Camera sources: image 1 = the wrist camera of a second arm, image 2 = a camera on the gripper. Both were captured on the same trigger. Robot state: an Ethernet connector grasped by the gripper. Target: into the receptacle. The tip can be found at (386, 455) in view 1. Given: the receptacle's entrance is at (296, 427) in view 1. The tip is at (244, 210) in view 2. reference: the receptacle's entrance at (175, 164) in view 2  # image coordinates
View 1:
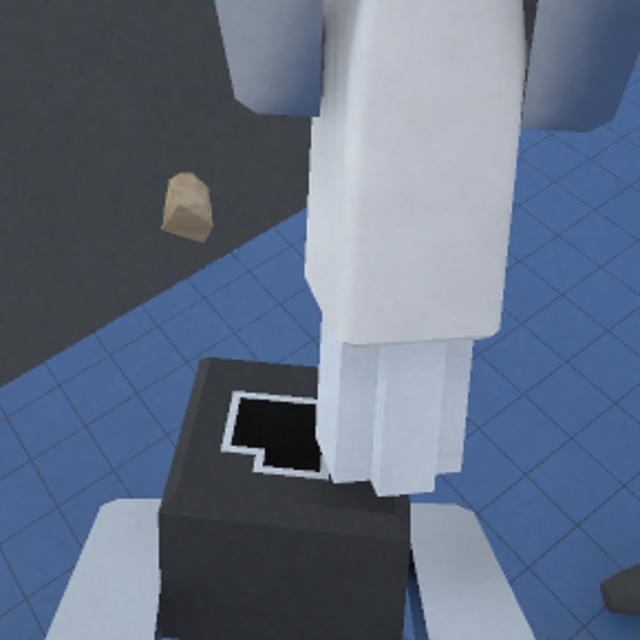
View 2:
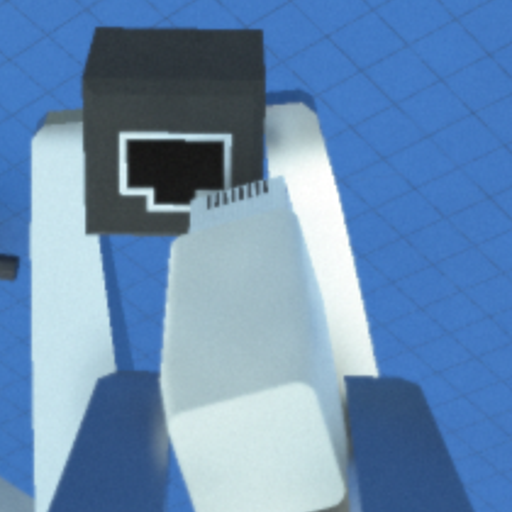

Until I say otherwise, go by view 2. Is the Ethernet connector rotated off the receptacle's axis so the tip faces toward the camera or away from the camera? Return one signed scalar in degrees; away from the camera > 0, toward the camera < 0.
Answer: +6

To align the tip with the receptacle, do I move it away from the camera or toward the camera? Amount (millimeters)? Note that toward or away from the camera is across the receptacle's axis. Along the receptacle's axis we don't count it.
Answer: Toward, 4.8 mm

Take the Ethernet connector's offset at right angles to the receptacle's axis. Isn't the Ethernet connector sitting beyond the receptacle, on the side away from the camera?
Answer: Yes

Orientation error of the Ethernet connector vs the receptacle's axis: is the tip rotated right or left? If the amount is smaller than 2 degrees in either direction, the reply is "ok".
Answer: ok

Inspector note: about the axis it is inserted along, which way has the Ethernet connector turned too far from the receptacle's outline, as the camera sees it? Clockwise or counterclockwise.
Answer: counterclockwise
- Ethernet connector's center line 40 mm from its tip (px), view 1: (417, 25)
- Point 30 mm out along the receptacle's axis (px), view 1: (305, 147)
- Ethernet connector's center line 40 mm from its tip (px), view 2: (255, 423)
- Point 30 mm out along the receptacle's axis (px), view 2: (161, 326)
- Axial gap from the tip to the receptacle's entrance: 2.1 mm
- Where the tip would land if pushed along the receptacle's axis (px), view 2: (244, 201)
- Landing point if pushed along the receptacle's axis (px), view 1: (385, 473)
